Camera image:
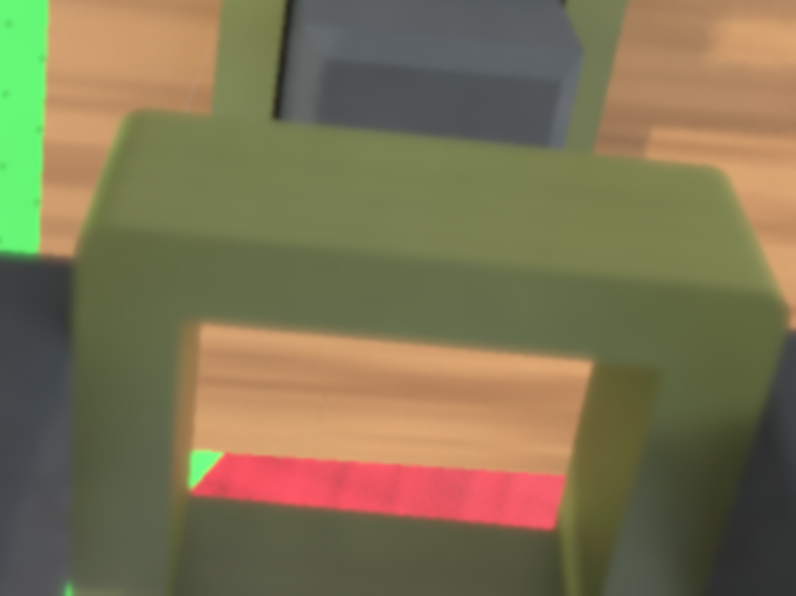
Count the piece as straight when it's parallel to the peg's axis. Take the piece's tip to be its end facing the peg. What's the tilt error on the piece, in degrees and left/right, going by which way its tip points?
4° right
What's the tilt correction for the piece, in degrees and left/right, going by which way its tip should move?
4° left
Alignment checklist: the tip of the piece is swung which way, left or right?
right
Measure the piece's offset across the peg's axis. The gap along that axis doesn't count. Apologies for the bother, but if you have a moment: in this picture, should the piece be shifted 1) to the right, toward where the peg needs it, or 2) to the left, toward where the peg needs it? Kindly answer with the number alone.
1
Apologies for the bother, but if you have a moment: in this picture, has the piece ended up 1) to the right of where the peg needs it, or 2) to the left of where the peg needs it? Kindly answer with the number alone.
2
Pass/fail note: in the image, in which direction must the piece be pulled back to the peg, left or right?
Right
